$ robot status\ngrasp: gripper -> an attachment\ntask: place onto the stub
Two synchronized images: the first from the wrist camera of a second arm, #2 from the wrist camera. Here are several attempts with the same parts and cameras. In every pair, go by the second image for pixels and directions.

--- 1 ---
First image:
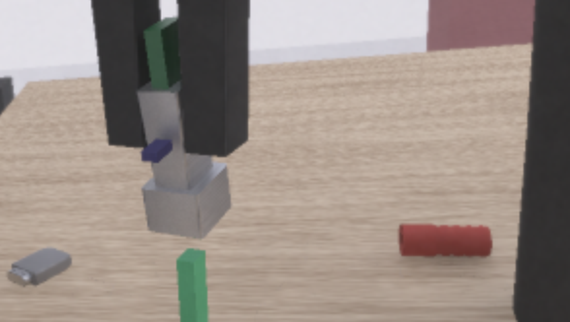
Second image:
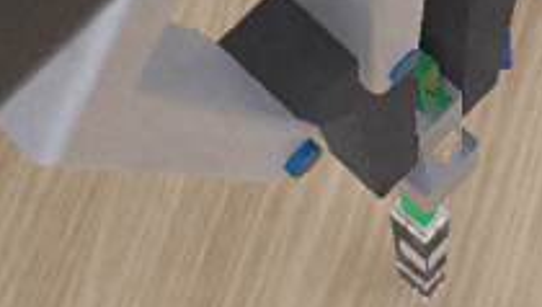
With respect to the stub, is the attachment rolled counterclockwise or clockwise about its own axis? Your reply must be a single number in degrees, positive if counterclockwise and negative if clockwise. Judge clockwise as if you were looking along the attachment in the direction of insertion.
-3
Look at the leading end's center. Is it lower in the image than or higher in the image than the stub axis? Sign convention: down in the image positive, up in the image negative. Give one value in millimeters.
0.7
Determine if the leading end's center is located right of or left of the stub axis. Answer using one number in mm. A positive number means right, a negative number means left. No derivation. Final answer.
1.2
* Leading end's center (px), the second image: [423, 161]
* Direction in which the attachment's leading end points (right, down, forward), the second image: [0.06, 0.25, 0.97]
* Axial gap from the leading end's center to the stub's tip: 8.5 mm

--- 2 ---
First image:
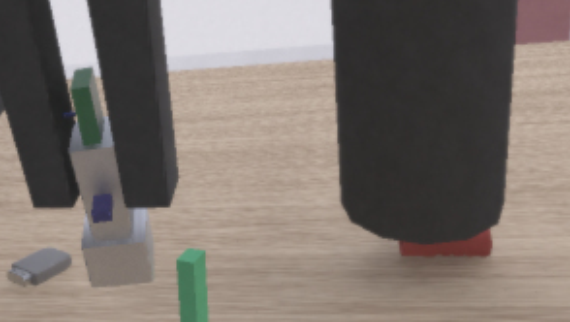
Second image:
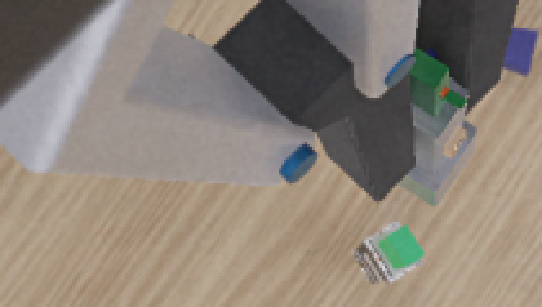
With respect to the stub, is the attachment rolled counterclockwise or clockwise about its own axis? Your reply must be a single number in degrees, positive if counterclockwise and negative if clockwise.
25
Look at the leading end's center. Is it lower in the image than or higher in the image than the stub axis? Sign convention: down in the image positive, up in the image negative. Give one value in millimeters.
-16.5
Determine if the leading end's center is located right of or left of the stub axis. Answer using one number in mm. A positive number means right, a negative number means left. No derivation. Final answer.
2.1
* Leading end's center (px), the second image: [418, 154]
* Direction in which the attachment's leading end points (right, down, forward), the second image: [0.01, 0.18, 0.98]
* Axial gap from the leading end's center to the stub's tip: 2.1 mm

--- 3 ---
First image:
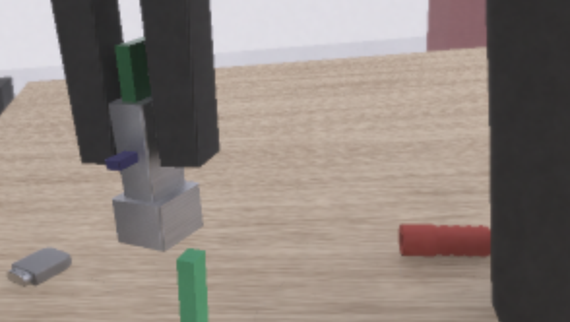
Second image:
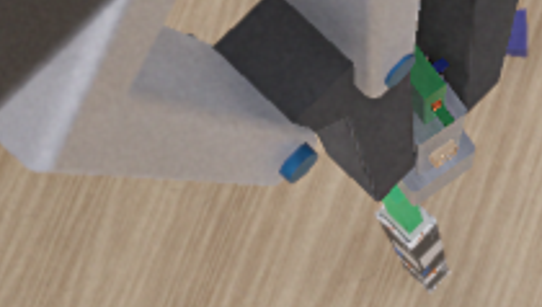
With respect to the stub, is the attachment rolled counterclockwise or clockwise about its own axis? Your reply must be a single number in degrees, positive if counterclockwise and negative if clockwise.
-10
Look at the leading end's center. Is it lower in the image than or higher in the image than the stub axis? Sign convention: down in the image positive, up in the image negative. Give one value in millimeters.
-5.2
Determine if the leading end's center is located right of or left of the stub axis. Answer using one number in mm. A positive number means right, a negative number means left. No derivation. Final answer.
5.1
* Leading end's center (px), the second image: [418, 151]
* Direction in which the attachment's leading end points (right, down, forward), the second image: [0.00, 0.16, 0.99]
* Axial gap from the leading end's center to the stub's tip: 4.0 mm

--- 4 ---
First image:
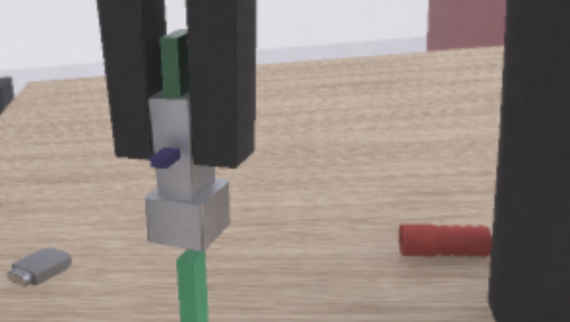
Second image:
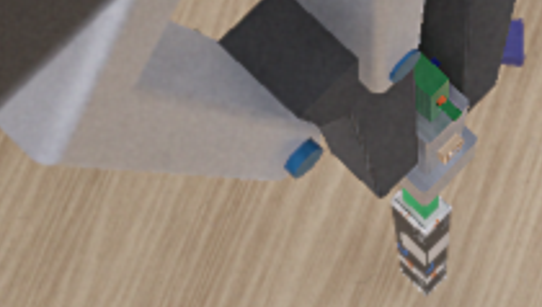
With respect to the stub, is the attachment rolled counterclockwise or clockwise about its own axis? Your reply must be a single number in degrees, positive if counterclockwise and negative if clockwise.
0
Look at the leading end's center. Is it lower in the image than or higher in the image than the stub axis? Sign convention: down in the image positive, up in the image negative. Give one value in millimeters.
0.0
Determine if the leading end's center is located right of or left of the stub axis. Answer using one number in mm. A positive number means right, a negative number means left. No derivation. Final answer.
0.0
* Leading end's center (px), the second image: [418, 151]
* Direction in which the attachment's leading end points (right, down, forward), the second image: [0.00, 0.16, 0.99]
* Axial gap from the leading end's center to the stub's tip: 5.6 mm
